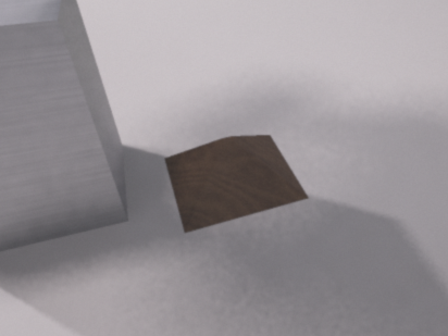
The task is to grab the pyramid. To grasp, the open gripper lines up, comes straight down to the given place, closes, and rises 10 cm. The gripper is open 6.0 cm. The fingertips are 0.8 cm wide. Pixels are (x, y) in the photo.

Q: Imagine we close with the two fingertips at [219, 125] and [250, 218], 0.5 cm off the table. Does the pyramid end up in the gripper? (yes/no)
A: no
